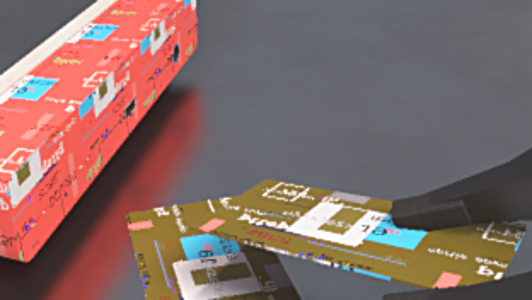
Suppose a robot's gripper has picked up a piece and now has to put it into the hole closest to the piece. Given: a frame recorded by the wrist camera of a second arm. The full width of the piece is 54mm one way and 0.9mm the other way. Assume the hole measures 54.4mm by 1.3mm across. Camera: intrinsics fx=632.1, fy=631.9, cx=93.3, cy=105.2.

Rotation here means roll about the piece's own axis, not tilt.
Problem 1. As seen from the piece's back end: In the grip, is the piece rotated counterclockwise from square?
no

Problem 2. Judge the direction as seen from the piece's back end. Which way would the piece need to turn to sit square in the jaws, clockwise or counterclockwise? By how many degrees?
counterclockwise, 15°
